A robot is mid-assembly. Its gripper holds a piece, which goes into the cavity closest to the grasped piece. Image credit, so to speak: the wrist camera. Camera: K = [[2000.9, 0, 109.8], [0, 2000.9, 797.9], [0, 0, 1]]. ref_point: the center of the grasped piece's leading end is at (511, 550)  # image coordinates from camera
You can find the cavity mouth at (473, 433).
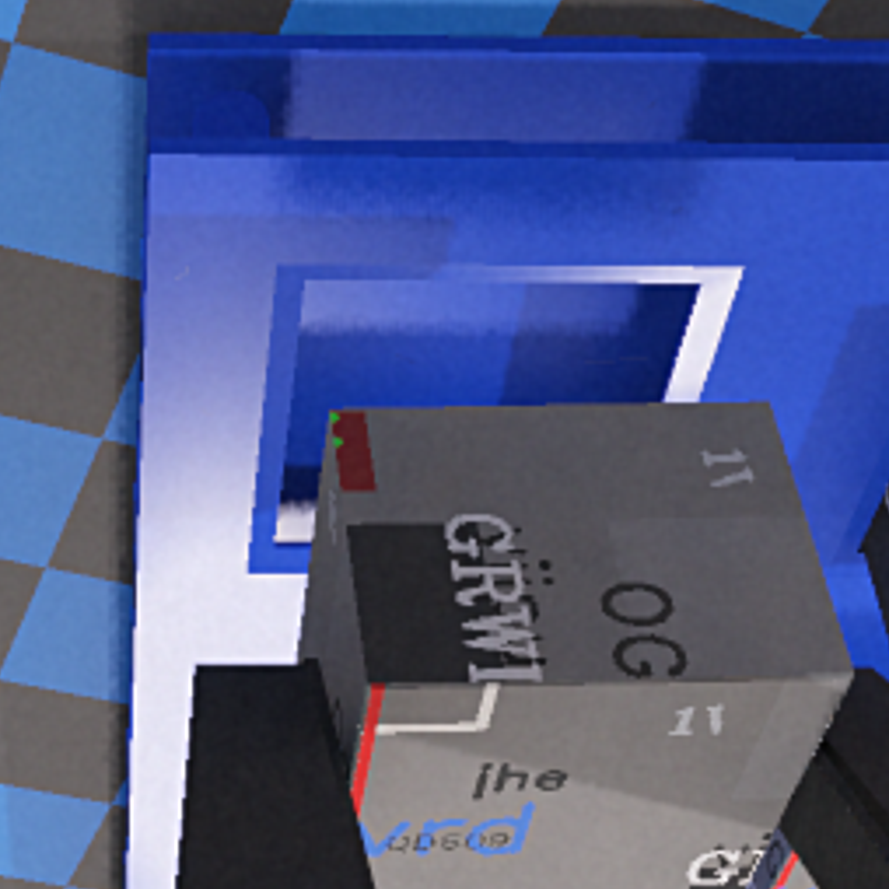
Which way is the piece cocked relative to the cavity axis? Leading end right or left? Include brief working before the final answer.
Leading end at (511, 550)
20 mm back along its center line: (564, 818)
If it were straight, that would be at (551, 818)
The difference has a component of 12.2 px right
At about 18.25 px/mm, that's 12.2 / 18.25 = 0.7 mm
Its rear end leans asin(0.7 / 20) = 2° that way, so its leading end points left
=> Left

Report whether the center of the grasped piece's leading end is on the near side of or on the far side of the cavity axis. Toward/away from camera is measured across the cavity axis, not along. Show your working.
Leading end at (511, 550), cavity at (473, 433)
Gap along the axis ≈ 17.4 mm
Pushed straight in, it lands at (481, 355)
Its miss has a component of 75.9 px to the near side
Scale that way ≈ 10.55 px/mm
Offset = 75.9 / 10.55 = 7.2 mm
=> Near side

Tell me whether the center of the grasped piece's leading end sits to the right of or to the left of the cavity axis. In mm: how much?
Right, 1.3 mm

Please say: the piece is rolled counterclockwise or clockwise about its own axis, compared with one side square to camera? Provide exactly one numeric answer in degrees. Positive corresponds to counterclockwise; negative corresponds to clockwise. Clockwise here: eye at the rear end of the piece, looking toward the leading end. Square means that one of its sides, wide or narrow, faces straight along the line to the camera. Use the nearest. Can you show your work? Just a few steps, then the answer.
Across its leading end, its midline runs from (309, 554) to (712, 546)
Square to the camera, that would run from (312, 593) to (718, 506)
So it's rolled about 17° clockwise
=> -17

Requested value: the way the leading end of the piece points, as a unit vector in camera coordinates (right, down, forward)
[-0.03, -0.82, 0.57]

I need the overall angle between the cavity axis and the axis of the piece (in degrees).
2°
